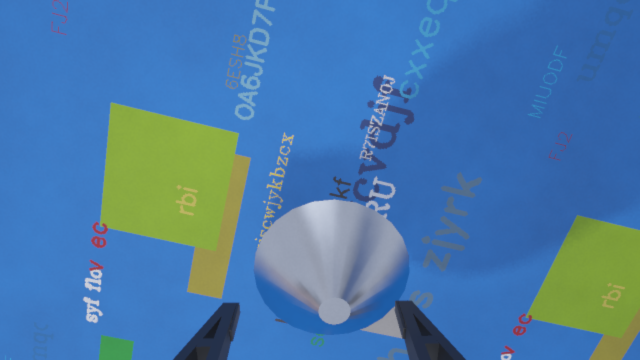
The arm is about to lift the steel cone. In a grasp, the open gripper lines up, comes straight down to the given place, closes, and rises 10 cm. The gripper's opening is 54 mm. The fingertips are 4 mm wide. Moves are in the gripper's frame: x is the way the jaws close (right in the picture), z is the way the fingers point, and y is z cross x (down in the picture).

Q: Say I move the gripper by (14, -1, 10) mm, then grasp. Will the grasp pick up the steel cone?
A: No.
